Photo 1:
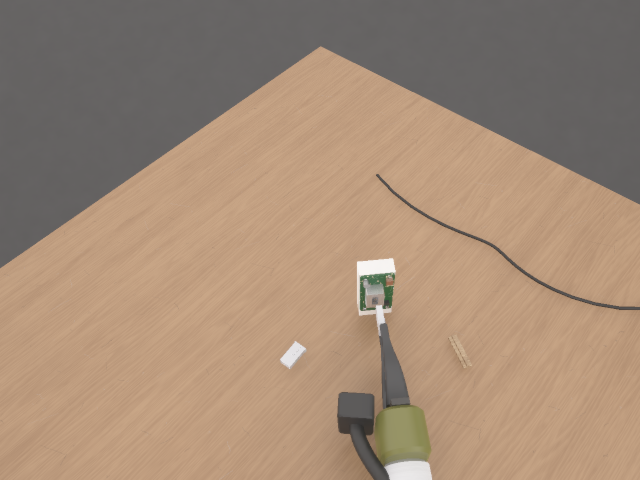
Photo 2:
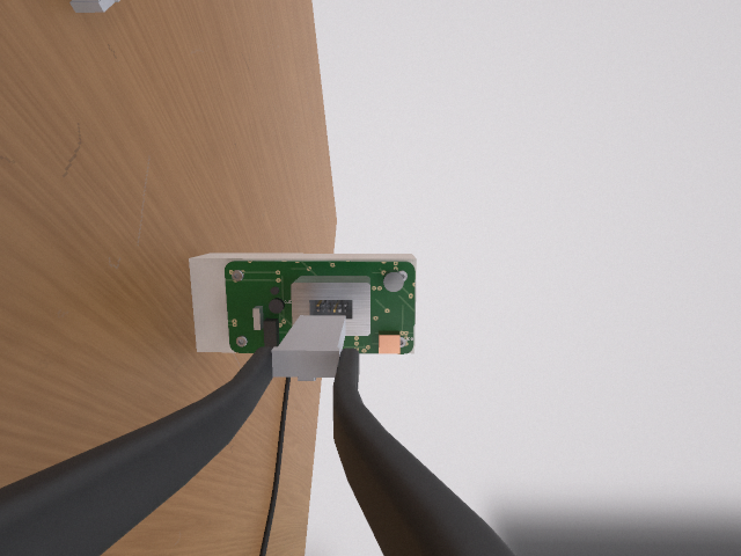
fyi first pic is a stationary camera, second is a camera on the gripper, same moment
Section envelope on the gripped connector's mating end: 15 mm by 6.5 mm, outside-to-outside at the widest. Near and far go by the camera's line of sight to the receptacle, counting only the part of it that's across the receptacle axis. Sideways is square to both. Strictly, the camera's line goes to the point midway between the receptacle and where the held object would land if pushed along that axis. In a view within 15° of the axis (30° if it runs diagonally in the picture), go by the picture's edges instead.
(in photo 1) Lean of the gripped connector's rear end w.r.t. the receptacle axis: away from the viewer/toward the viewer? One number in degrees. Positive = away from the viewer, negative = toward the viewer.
0

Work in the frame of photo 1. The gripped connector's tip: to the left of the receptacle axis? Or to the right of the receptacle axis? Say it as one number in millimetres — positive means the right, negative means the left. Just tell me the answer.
+2.3

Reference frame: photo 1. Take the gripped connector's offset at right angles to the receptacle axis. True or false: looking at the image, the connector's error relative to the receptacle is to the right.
True

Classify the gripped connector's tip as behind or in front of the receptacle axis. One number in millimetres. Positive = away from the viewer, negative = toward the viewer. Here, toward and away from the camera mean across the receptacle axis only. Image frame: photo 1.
+1.9

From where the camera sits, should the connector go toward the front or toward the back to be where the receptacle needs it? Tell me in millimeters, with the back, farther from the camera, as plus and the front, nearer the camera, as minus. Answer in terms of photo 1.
-1.9 mm
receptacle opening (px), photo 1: (375, 300)
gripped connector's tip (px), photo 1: (378, 308)
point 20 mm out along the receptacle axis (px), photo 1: (377, 316)
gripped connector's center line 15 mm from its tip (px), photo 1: (380, 320)
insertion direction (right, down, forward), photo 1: [-0.08, -0.80, 0.59]
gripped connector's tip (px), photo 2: (323, 324)
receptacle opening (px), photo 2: (331, 309)
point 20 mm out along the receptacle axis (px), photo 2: (322, 328)
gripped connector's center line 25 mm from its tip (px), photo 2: (308, 357)
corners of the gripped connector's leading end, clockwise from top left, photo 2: (300, 315), (345, 315), (345, 334), (300, 333)
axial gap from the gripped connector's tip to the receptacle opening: 9.1 mm
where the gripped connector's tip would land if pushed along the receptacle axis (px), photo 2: (326, 316)
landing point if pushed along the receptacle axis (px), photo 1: (377, 301)

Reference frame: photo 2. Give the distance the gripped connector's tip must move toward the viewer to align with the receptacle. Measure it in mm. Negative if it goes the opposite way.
+2.9

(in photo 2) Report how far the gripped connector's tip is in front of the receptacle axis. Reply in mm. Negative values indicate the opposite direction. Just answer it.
-2.9
